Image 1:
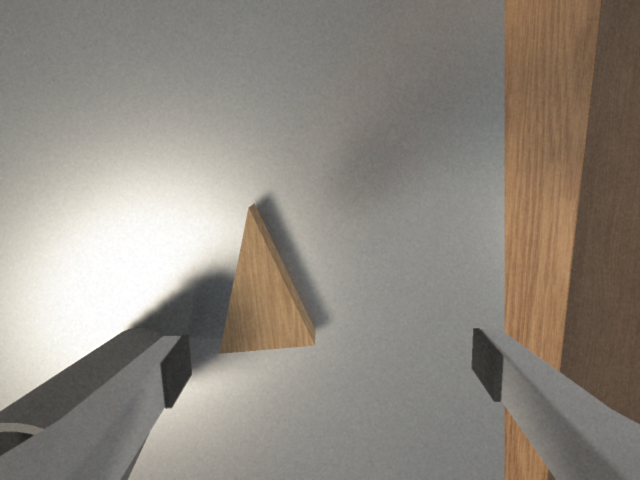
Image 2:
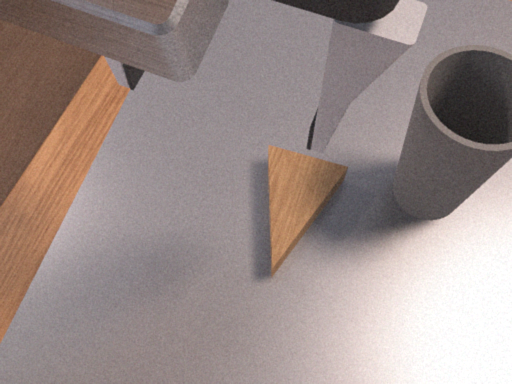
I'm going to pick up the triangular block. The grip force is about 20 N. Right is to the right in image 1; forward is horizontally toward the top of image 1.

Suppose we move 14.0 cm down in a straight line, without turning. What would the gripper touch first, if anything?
The triangular block
